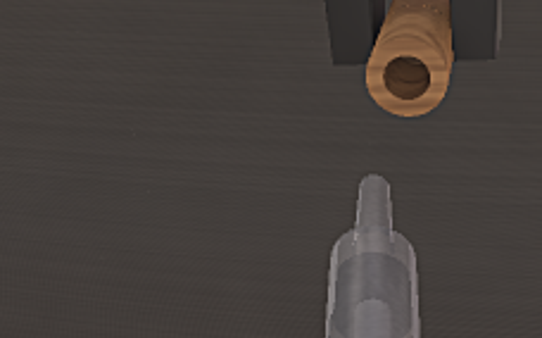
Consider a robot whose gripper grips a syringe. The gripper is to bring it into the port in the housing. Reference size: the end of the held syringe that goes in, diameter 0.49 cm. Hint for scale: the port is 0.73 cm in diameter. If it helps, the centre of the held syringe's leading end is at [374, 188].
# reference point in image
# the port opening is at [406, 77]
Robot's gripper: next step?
Tilt the syringe's rear end 7 deg left, pivoting on its tip. Shift the syringe 4 mm closer to the camera. Then push it straight in.

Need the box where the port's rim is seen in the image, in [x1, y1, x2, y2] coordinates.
[383, 55, 430, 99]

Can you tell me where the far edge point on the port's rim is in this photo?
[400, 99]

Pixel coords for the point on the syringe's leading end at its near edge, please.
[378, 175]

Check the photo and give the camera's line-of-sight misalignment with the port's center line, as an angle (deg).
22

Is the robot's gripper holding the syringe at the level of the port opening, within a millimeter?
no

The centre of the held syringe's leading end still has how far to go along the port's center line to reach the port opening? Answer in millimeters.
30 mm

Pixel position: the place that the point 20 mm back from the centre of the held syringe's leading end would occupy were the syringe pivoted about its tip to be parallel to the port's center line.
[353, 263]

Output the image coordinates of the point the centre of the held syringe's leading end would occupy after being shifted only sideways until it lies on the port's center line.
[383, 159]

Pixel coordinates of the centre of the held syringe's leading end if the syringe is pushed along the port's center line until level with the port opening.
[398, 103]
